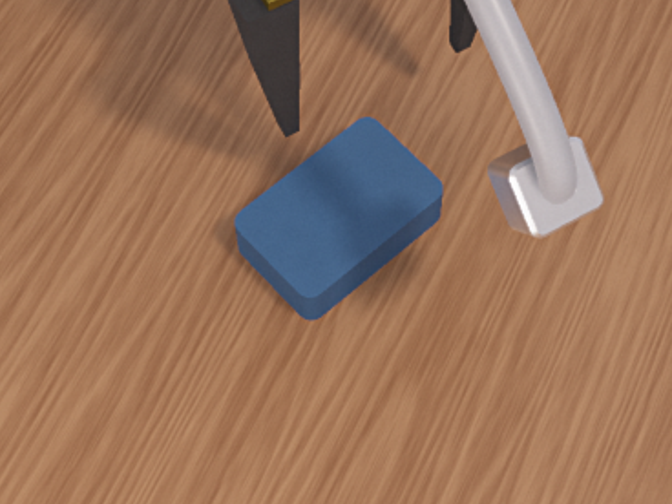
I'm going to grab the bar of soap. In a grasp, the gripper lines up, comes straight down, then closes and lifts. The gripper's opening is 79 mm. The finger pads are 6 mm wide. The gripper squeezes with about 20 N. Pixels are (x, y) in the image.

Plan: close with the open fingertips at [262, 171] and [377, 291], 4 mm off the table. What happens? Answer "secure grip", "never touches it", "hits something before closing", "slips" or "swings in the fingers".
secure grip
